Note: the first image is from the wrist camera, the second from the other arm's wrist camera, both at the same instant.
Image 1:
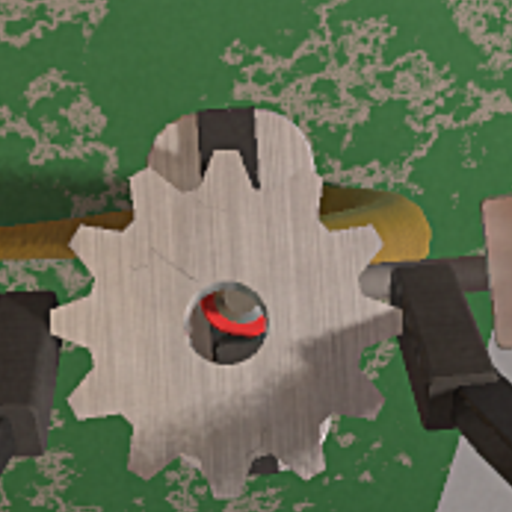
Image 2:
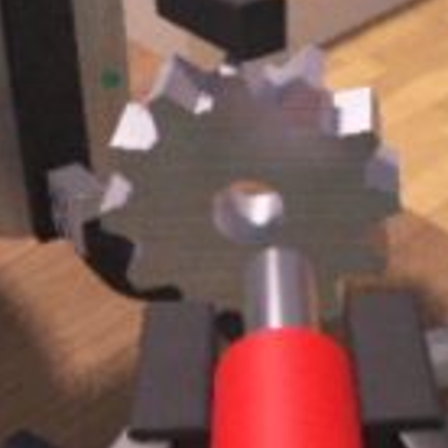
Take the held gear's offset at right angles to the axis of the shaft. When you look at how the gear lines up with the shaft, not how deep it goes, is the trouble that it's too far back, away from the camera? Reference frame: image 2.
Yes
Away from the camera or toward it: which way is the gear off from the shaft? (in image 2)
away
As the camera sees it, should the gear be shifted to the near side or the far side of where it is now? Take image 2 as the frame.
the near side
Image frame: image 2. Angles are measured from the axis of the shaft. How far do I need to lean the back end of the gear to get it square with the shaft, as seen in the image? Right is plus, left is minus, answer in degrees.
-5°
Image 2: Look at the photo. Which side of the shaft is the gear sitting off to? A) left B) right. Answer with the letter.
A
